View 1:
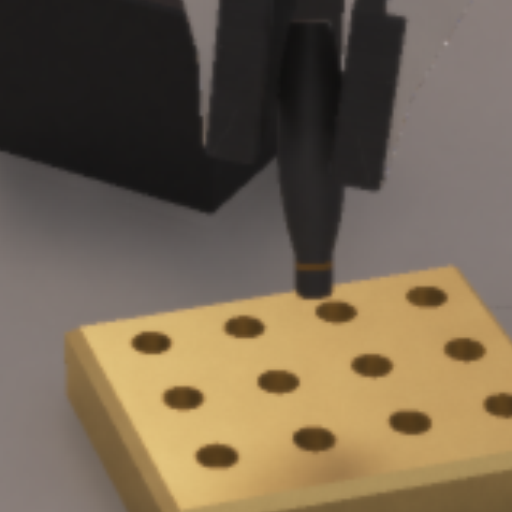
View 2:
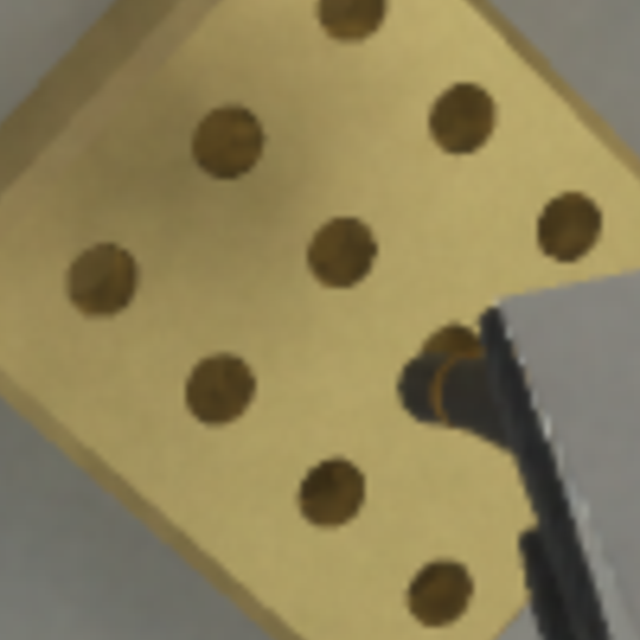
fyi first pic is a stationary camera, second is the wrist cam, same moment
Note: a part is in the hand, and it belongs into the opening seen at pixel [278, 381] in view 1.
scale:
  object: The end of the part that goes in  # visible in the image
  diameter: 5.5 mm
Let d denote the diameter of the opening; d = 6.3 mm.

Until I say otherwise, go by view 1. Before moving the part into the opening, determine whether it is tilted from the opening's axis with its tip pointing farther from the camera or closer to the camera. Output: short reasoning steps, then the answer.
If it were straight, the part would be seen about 58° from end-on
It's seen about 79° from end-on
Its back end leans 79 - 58 = 21° farther from the camera, so its tip points closer to the camera
So: Closer
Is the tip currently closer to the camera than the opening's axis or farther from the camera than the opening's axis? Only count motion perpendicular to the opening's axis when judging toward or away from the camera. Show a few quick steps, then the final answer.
View 1: tip at (314, 296), opening at (278, 381)
View 2: tip at (420, 386), opening at (342, 253)
Let g be the gap along the axis, d the offset away from view 1's camera, and s the offset to the right in view 1
s ≈ 4.7 mm
In view 1 it looks 12.3 mm out along the axis: 0.83 g + 0.56 d = 12.3
In view 2 it looks 4.8 mm across the axis (down is positive): -0.88 d + 0.47 s = 4.8
Solving: g = 16.8 mm, d = -2.9 mm
So: Closer
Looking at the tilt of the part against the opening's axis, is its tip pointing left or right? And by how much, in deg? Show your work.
Tip at (314, 296)
30 mm back along its center line: (311, 86)
If it were straight, that would be at (320, 112)
The difference has a component of 10.3 px left
At about 7.21 px/mm, that's 10.3 / 7.21 = 1.4 mm
Its back end leans asin(1.4 / 30) = 3° that way, so its tip points right
So: 3° right
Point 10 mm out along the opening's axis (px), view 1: (280, 324)
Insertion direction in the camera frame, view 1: [0.01, 0.86, 0.51]
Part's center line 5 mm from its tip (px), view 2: (466, 393)
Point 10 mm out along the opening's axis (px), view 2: (393, 290)
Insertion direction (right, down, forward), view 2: [-0.28, -0.14, 0.95]
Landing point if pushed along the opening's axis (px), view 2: (333, 317)
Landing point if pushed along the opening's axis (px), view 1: (310, 394)
